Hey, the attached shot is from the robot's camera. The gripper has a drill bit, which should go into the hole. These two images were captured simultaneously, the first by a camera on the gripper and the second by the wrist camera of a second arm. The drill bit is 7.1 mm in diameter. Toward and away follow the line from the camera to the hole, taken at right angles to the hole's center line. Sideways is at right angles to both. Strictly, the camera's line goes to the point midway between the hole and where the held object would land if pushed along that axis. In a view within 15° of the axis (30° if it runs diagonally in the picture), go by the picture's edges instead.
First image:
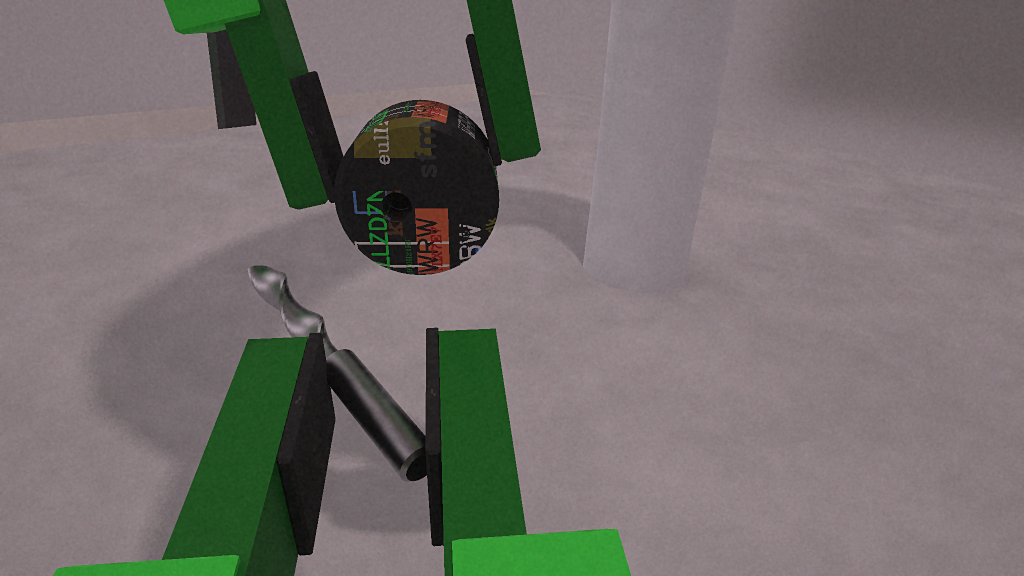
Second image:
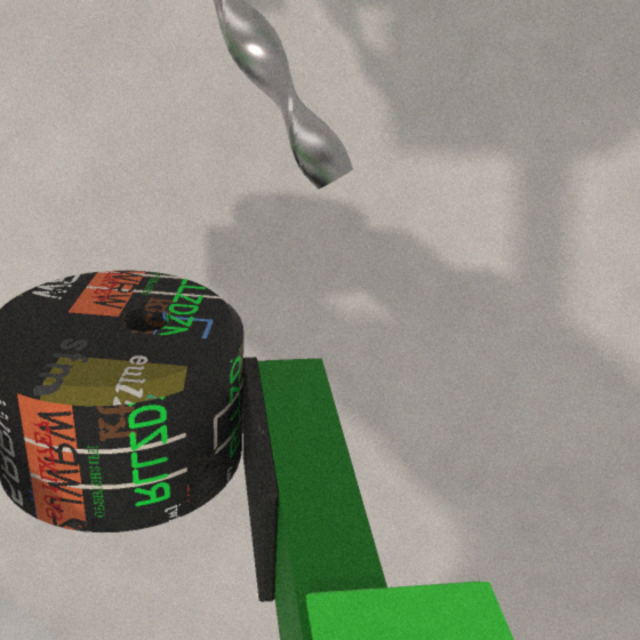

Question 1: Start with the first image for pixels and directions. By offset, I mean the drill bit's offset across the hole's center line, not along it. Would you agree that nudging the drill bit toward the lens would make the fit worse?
No

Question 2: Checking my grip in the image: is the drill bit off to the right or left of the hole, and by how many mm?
Left, 19.9 mm

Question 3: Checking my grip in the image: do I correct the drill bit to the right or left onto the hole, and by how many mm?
Right, 19.9 mm

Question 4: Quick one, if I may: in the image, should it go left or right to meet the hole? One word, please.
right

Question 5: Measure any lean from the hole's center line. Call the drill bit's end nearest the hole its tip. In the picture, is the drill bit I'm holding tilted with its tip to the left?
Yes

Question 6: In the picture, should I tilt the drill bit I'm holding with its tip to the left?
No

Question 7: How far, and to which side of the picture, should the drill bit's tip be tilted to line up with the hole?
36° to the right
